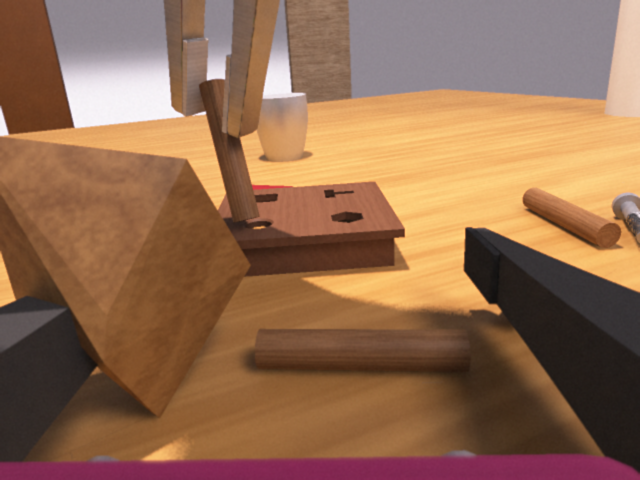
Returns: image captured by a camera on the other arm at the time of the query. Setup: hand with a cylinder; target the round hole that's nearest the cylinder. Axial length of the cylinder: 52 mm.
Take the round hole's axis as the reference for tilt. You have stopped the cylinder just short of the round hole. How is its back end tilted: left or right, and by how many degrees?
Left, 8°
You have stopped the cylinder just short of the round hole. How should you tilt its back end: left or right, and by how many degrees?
Right, 8°
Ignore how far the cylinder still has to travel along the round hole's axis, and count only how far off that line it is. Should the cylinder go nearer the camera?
No
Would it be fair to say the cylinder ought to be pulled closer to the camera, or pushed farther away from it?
pushed
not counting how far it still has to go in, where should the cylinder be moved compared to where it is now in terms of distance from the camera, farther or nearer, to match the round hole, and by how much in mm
farther, 4.3 mm
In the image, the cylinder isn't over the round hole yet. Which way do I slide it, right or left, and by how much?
Right, 4.2 mm
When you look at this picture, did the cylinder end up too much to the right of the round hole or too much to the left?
left
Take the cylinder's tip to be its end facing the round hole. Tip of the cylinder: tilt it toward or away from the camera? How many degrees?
Away, 20°
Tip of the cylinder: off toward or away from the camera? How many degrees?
Toward, 20°
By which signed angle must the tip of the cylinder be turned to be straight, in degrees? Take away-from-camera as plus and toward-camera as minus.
+20°
